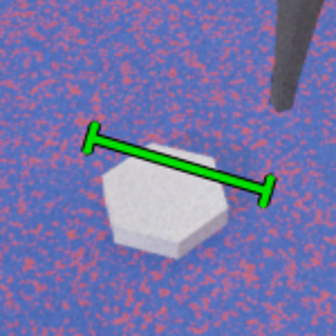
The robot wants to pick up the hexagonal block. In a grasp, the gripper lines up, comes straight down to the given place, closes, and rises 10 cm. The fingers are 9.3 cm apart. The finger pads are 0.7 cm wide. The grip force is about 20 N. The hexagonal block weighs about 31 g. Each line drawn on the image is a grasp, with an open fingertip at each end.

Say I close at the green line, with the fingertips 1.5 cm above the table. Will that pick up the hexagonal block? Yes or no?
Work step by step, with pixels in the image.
Open fingertips: (91, 137) and (267, 191)
Way in: clear.
Between the pads: nothing. They close 0.2 cm short of it.
Answer: No
